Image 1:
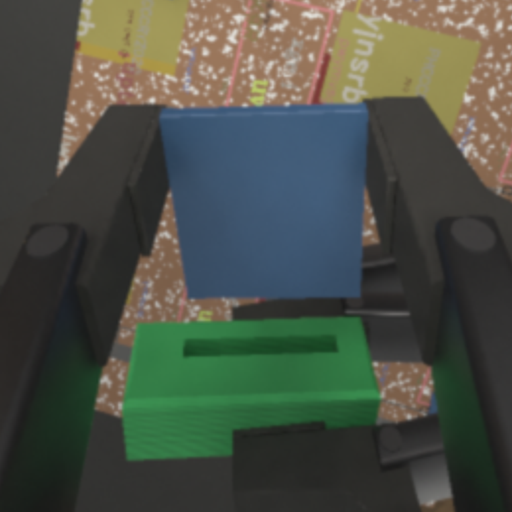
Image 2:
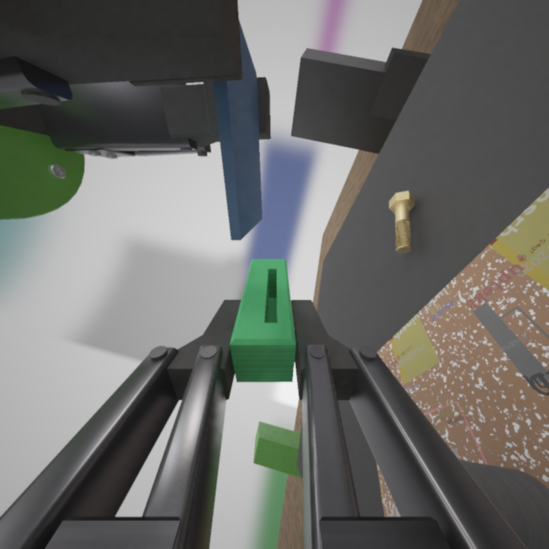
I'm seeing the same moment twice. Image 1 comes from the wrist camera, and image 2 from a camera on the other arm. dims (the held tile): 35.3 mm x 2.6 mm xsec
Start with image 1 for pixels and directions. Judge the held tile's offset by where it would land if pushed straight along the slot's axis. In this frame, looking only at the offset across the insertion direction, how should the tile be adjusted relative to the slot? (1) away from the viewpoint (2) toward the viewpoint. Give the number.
1

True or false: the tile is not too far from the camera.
True

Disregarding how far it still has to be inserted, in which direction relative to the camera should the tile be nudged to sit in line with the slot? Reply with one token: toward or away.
away

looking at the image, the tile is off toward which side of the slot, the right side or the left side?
the right side

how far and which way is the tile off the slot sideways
1.9 mm right

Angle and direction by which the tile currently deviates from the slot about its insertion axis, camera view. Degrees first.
5° clockwise

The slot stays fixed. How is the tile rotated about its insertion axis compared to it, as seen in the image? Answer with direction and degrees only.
clockwise 5 degrees

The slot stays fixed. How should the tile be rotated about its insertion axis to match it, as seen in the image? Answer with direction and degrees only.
counterclockwise 5 degrees

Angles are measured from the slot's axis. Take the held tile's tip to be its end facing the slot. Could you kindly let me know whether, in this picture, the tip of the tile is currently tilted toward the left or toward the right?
The tip is tilted toward the right.
